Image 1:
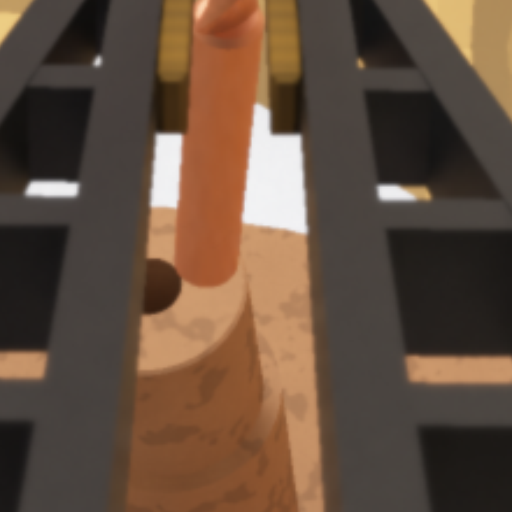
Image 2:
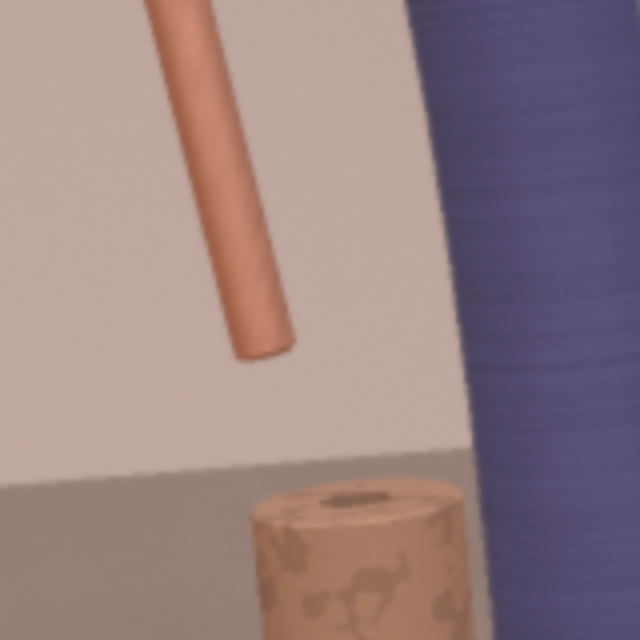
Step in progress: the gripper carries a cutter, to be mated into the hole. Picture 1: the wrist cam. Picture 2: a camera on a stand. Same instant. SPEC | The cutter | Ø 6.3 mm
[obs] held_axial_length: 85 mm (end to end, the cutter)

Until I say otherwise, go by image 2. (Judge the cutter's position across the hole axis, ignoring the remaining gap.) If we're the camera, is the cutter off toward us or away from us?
away from us

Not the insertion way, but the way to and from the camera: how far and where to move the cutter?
7 mm closer to the camera

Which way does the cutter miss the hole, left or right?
left

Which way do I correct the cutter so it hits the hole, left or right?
right

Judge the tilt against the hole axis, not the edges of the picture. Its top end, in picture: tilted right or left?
left

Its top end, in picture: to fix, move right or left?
right
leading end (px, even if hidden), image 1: (205, 263)
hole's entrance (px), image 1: (148, 286)
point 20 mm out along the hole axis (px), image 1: (124, 176)
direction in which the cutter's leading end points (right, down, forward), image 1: [-0.05, 0.66, 0.75]
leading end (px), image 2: (266, 355)
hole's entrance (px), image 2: (355, 499)
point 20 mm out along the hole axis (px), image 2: (336, 297)
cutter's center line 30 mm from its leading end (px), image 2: (192, 59)
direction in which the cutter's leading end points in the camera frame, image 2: [0.26, 0.94, 0.21]
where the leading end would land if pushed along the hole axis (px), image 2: (280, 494)
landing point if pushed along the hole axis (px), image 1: (219, 339)
